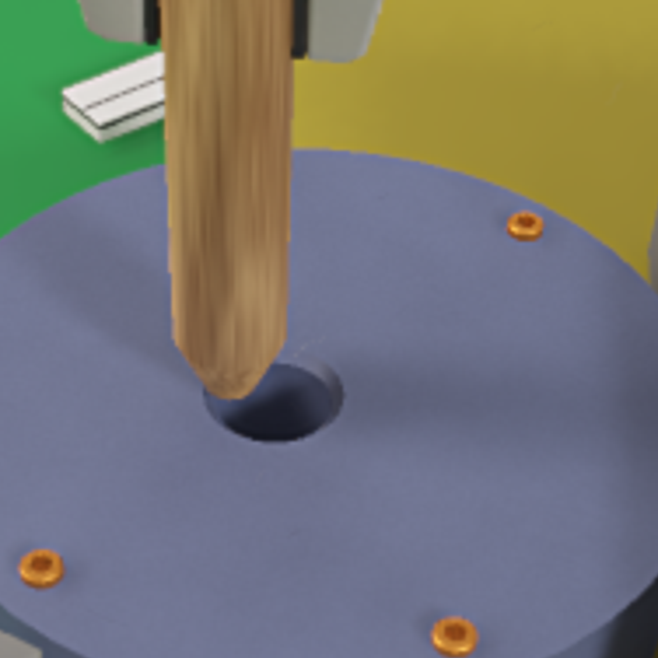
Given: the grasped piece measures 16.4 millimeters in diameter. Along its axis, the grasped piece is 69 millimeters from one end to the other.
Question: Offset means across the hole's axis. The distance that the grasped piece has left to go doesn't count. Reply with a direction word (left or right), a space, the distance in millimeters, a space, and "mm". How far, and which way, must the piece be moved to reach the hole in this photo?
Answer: right 6.5 mm

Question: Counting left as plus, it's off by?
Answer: 6.5 mm

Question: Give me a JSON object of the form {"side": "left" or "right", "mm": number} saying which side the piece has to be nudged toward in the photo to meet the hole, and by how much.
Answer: {"side": "right", "mm": 6.5}
